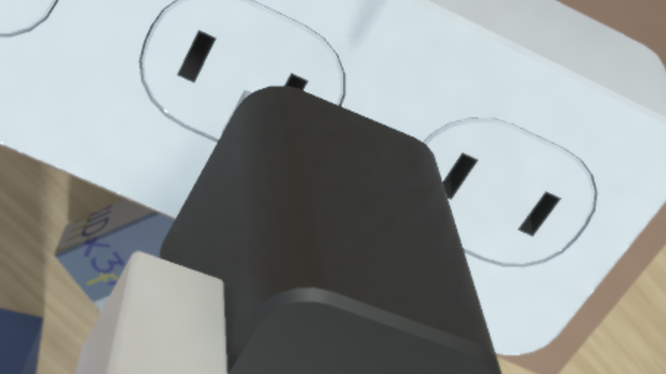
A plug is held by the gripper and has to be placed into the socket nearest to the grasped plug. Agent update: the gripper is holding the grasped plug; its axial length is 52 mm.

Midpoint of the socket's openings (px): [242, 77]
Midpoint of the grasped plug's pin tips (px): [285, 130]
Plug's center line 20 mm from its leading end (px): [298, 225]
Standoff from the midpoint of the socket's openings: 9.3 mm
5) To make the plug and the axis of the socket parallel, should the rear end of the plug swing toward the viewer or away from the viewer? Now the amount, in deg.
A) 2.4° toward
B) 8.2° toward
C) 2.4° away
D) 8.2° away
C
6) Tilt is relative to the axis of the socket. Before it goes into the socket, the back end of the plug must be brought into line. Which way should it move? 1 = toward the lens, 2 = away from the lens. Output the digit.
2
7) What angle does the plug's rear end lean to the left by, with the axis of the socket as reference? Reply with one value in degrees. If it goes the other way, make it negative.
-9.3
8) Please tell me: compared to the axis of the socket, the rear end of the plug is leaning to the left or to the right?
Right
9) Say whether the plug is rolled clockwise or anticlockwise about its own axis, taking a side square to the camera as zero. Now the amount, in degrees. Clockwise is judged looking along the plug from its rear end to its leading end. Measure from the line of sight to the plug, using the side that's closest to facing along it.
Clockwise, 33.3°
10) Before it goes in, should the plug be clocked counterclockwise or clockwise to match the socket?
counterclockwise
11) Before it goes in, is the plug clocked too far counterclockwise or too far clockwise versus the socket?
clockwise
